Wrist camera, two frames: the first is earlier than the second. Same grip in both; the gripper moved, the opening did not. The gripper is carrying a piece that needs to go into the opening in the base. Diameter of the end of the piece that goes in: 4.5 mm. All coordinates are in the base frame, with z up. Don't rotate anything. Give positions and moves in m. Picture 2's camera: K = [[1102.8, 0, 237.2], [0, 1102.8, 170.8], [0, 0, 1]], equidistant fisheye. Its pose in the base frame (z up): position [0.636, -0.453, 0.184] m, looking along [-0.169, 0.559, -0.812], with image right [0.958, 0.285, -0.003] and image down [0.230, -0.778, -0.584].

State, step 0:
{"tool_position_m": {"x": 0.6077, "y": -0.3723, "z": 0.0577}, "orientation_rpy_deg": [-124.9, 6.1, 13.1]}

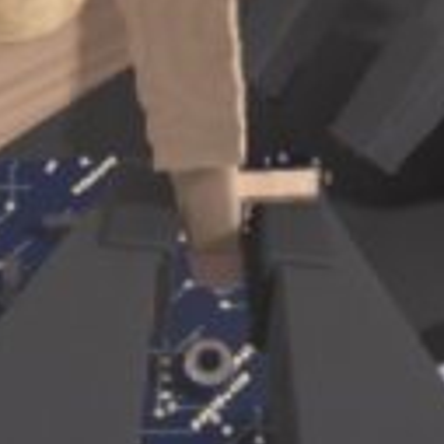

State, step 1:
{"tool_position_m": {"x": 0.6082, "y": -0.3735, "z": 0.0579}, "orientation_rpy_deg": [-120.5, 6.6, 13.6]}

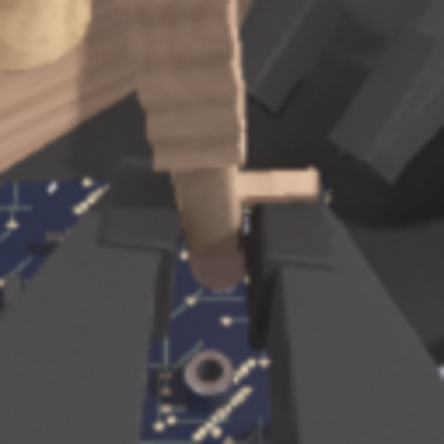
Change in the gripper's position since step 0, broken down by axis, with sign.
{"x": 0.0005, "y": -0.0012, "z": 0.0002}
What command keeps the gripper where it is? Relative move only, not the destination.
{"x": 0.0000, "y": 0.0000, "z": 0.0000}
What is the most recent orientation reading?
[-120.5, 6.6, 13.6]
